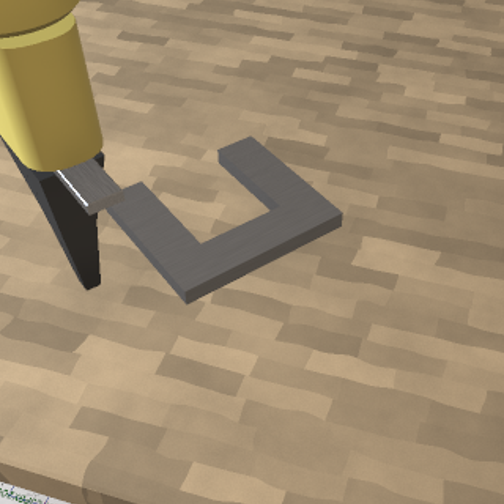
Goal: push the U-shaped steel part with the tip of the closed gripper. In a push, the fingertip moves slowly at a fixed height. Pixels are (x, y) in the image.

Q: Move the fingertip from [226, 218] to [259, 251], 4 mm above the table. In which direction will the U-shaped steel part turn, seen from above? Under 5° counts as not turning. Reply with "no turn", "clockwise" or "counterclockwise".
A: no turn
